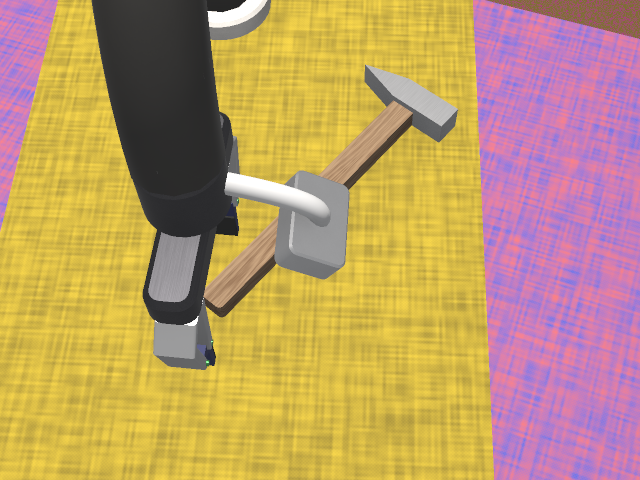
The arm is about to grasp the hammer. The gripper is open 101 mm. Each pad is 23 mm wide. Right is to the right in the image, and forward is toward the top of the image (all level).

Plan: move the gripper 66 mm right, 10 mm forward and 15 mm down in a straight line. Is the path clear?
No
